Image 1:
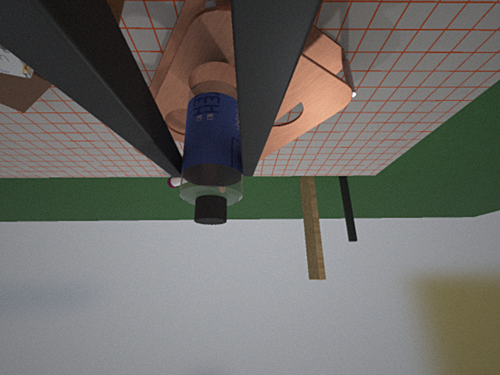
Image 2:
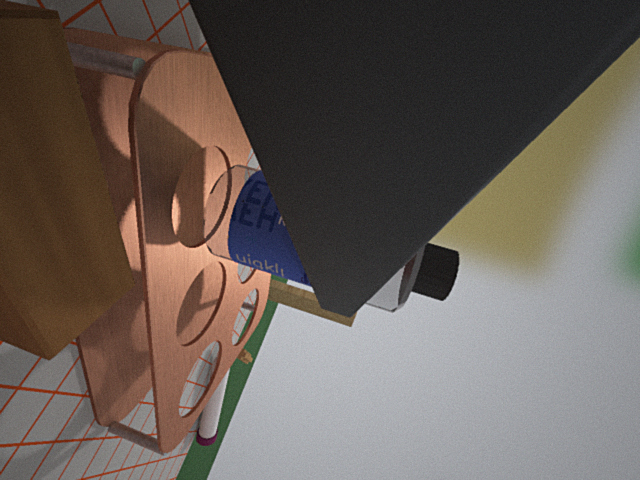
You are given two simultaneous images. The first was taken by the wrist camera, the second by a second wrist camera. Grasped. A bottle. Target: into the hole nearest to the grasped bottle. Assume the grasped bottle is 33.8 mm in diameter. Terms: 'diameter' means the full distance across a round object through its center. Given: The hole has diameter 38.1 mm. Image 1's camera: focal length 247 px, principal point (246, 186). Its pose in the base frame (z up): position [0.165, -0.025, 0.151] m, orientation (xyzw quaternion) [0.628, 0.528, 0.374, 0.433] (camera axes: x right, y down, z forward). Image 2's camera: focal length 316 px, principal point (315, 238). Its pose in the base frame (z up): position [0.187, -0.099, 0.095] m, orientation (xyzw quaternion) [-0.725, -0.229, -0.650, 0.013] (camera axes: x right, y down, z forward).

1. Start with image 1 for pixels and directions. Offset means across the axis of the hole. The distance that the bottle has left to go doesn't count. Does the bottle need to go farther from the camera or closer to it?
Closer to the camera, by 1.2 mm.
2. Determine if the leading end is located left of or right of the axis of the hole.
Left
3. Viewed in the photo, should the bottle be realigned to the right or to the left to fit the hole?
Right
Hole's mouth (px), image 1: (218, 85)
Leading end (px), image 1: (215, 97)
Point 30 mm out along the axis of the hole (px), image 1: (217, 125)
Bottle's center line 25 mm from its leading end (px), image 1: (214, 131)
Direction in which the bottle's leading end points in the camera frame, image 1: [-0.01, -0.94, 0.35]
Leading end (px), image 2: (226, 209)
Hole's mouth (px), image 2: (206, 198)
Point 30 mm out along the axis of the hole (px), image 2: (282, 220)
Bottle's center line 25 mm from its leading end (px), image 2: (290, 228)
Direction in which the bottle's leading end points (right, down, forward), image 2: [-0.95, -0.28, 0.16]
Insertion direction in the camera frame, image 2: [-0.95, -0.28, 0.15]
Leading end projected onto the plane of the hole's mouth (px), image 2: (204, 203)
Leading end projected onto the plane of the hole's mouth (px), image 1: (216, 87)
